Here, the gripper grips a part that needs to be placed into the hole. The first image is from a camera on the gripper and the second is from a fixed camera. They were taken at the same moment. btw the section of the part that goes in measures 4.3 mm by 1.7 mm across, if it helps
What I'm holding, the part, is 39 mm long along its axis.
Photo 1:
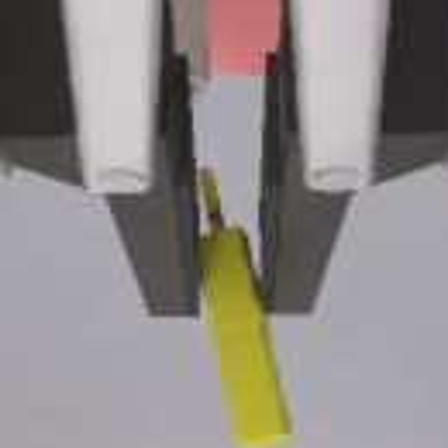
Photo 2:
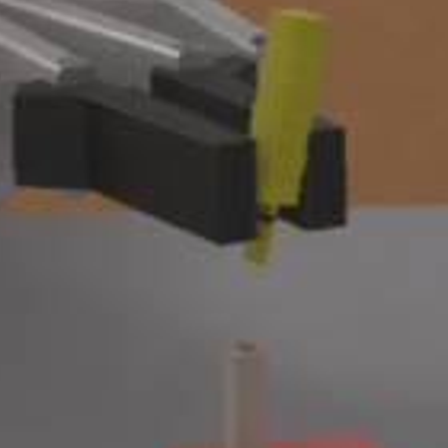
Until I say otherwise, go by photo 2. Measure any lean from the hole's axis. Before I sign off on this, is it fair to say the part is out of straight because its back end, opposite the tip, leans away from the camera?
Yes

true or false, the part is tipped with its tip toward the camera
true
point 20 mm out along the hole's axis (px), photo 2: [243, 221]
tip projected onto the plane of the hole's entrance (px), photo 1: [204, 88]
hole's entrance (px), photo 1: [186, 91]
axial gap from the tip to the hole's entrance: 13.0 mm
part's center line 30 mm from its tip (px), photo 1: [251, 377]
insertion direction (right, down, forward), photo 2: [0.00, 0.99, 0.16]

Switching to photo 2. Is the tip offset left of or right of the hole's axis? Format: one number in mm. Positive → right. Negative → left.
1.9
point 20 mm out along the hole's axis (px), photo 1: [188, 221]
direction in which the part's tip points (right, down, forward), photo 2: [-0.18, 0.98, 0.09]
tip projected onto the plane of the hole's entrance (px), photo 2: [257, 344]
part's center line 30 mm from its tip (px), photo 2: [290, 71]

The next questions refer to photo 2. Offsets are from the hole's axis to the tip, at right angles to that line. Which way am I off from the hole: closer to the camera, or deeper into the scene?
Deeper into the scene.

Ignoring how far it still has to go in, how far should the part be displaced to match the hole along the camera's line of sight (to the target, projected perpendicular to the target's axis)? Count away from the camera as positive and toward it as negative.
-1.8 mm

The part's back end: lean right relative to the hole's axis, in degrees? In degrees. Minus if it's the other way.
10.9

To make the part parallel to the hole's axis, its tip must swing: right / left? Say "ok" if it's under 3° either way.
right
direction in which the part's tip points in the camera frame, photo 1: [-0.21, -0.95, 0.21]

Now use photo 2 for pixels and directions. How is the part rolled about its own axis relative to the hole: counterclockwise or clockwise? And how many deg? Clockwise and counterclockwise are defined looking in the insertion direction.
Hard to tell from this view: probably between 9.0° counterclockwise and 52.0° counterclockwise. A closer look or another angle would help.
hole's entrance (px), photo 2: [245, 348]
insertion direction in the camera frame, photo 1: [-0.02, -0.96, 0.26]
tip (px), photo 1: [205, 172]
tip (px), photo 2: [256, 262]
